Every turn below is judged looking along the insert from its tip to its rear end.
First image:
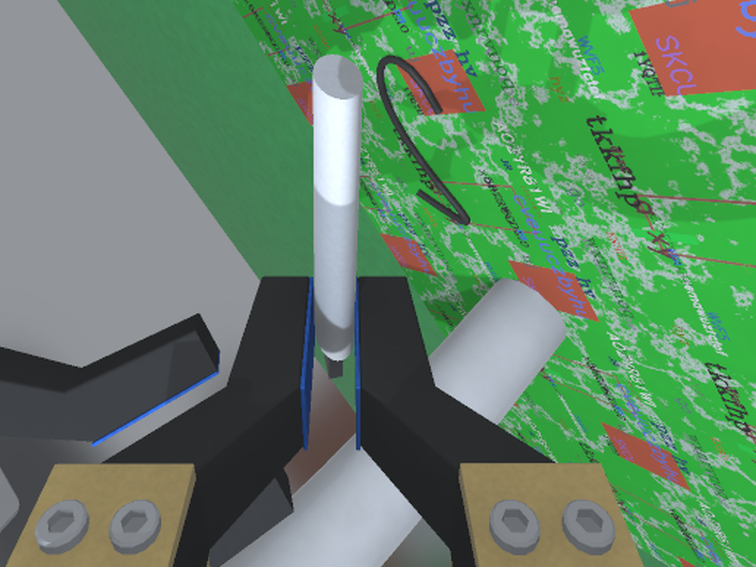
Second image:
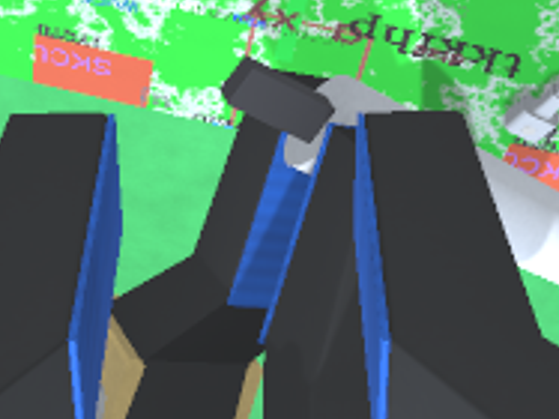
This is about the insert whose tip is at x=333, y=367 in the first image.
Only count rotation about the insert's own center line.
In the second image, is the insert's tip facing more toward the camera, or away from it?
toward

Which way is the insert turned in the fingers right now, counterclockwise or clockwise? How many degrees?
12.5° clockwise

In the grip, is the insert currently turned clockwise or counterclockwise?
clockwise
